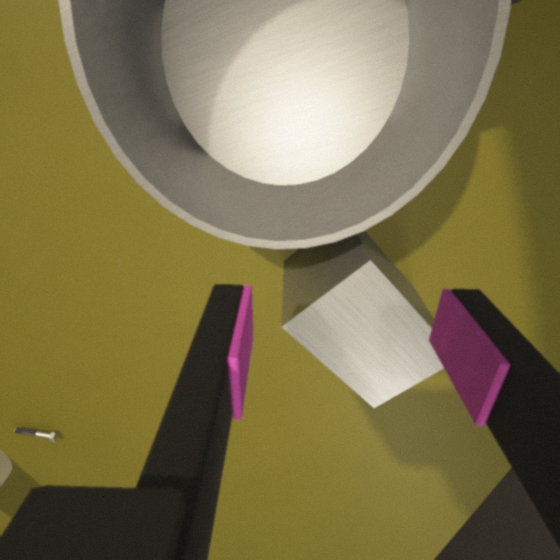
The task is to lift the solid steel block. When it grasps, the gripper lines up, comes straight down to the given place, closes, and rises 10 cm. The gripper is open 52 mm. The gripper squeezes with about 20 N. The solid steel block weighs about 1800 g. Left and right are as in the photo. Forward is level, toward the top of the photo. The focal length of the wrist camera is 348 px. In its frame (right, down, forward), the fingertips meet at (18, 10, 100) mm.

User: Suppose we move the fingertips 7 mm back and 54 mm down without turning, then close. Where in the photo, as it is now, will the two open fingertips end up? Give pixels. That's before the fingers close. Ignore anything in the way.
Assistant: (264, 256) and (385, 258)

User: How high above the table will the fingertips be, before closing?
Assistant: 58 mm

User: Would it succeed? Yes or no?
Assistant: No

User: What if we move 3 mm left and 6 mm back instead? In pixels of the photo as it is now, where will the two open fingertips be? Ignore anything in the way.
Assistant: (242, 328) and (418, 332)

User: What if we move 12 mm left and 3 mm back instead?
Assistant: (213, 318) and (391, 322)
